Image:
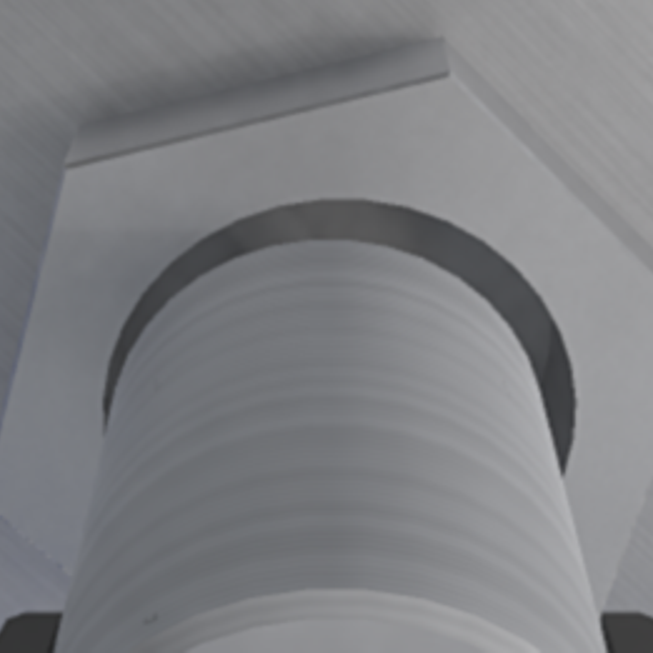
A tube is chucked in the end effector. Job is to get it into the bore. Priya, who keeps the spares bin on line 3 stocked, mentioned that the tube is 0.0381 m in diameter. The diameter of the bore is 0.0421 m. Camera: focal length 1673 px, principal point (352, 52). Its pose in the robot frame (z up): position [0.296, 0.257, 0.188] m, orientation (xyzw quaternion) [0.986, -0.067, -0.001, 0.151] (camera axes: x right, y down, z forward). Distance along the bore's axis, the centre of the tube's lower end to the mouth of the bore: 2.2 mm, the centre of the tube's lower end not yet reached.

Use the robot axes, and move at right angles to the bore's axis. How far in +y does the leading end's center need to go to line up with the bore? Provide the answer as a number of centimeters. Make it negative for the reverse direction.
0.1
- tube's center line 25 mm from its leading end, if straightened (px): (328, 615)

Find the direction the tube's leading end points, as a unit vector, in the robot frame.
[0.00, 0.00, -1.00]
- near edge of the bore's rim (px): (336, 199)

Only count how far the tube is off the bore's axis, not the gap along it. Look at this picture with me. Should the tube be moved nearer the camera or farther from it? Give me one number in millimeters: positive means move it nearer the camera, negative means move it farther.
+1 mm

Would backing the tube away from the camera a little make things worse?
Yes
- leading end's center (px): (327, 439)
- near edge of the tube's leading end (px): (323, 240)

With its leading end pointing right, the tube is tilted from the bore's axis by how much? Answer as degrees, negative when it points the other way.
0
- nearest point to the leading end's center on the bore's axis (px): (340, 431)
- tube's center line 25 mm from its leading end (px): (329, 615)
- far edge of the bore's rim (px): (343, 619)
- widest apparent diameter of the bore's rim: 472 px
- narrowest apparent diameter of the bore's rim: 418 px

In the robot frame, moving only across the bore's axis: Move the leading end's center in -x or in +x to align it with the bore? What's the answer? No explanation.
+x
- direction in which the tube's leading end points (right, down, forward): [-0.02, -0.30, 0.95]
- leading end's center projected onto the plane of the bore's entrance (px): (327, 426)
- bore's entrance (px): (340, 418)

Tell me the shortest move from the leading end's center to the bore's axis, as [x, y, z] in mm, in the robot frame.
[1.2, 0.6, 0.0]
